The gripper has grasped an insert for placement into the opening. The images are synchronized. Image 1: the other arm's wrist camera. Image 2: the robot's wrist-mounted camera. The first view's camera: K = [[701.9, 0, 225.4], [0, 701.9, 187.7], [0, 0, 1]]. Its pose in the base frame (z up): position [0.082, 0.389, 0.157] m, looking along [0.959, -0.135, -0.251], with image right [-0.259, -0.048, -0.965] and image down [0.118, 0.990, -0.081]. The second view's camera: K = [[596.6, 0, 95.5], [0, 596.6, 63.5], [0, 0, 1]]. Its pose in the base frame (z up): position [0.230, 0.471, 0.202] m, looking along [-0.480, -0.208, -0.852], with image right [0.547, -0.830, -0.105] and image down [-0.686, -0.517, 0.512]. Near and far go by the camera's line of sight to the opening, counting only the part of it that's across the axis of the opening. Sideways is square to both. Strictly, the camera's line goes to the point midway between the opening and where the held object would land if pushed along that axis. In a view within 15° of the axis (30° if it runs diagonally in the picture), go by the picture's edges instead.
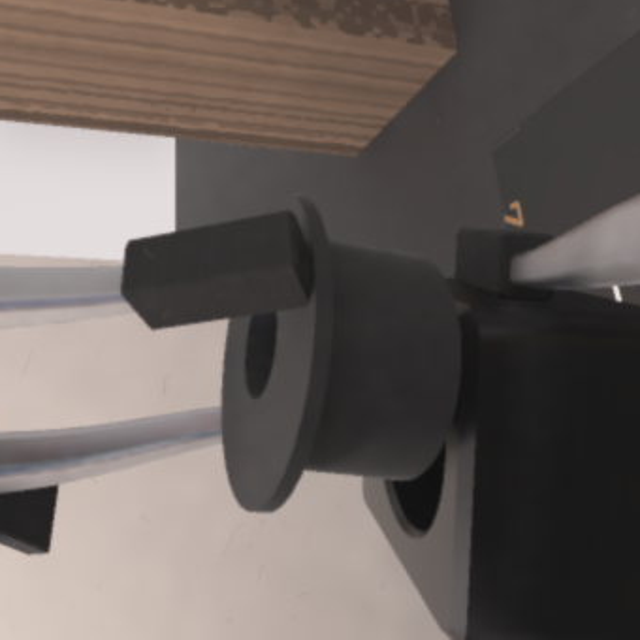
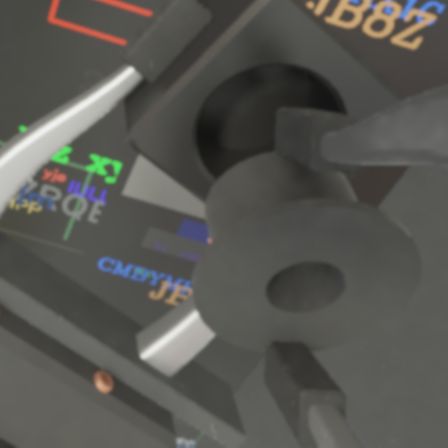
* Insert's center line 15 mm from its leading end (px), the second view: (297, 264)
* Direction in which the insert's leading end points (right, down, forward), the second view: [0.00, -0.53, 0.85]
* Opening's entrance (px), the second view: (269, 135)
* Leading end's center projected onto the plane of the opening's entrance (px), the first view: (432, 364)
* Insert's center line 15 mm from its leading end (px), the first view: (297, 348)
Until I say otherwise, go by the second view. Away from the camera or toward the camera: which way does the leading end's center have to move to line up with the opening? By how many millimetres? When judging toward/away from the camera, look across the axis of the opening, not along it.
Toward, 13.2 mm
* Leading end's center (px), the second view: (276, 205)
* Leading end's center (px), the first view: (401, 362)
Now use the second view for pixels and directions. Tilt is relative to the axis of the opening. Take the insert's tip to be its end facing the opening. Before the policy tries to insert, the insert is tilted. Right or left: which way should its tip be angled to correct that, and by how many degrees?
Left, 5 degrees
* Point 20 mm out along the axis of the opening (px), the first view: (273, 414)
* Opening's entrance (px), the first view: (406, 419)
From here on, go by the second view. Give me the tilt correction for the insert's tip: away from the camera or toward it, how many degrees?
Away from the camera, 9°
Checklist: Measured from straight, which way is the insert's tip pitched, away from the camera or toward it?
The tip is pitched 9° toward the camera.
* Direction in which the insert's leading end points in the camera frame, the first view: [0.97, 0.17, 0.19]
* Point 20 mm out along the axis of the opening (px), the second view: (301, 190)
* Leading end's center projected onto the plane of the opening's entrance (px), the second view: (270, 194)
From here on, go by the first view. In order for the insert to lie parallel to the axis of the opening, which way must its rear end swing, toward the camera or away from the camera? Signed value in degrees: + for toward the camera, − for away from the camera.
-9
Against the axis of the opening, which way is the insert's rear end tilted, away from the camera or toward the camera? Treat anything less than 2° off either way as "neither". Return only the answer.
Toward
